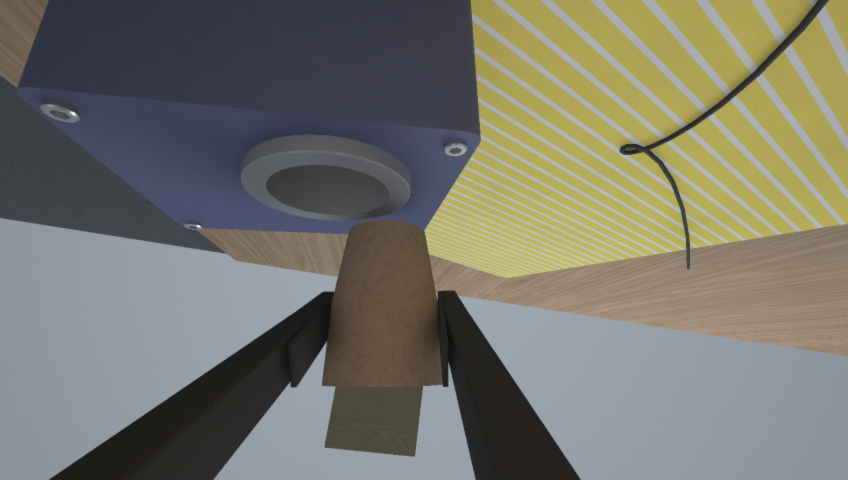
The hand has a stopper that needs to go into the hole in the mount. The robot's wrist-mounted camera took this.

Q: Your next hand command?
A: Move the stopper 17.2 mm left and 18.8 mm to the near side. Then guide it straight in.
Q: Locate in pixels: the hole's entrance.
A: (329, 193)
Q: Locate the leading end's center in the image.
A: (387, 234)
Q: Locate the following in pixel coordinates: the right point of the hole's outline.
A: (389, 196)
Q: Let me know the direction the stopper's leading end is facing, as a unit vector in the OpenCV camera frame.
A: [-0.01, -0.94, 0.33]
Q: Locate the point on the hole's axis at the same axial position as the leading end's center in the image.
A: (328, 210)
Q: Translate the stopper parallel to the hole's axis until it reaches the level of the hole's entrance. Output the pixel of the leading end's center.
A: (387, 219)
